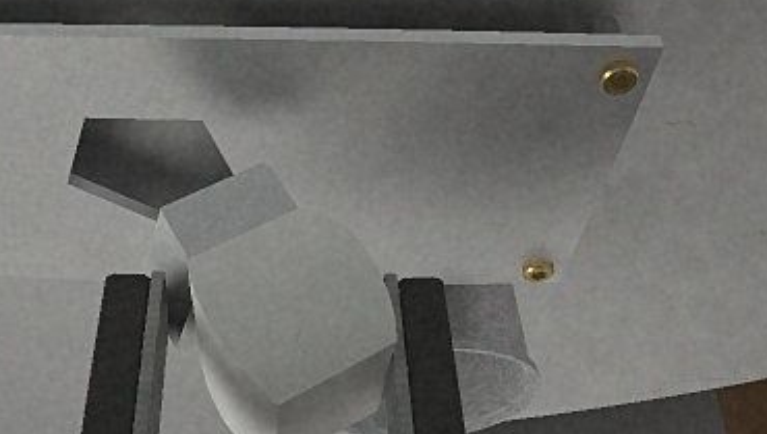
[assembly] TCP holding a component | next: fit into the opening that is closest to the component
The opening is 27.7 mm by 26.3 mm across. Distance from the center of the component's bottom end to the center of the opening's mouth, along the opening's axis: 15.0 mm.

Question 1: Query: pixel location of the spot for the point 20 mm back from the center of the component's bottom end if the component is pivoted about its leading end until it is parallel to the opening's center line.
(208, 358)

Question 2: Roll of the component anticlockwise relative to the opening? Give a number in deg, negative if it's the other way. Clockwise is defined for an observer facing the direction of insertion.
0

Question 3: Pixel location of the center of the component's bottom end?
(215, 226)

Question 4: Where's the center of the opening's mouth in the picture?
(150, 168)

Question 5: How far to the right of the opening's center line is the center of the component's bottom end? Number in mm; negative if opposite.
10

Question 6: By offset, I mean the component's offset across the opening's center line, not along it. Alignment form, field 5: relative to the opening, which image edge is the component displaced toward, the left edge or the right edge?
Right edge

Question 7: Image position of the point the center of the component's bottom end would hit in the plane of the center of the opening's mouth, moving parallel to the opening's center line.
(220, 140)

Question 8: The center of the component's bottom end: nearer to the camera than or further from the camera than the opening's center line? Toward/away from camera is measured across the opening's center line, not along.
nearer

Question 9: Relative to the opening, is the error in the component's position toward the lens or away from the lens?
Toward the lens

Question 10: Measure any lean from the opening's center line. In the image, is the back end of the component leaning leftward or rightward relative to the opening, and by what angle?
Rightward, 30°

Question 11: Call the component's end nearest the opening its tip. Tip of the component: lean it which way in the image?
Right

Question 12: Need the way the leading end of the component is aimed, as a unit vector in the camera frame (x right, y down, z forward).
[-0.52, -0.65, 0.55]

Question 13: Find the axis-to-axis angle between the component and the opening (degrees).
30
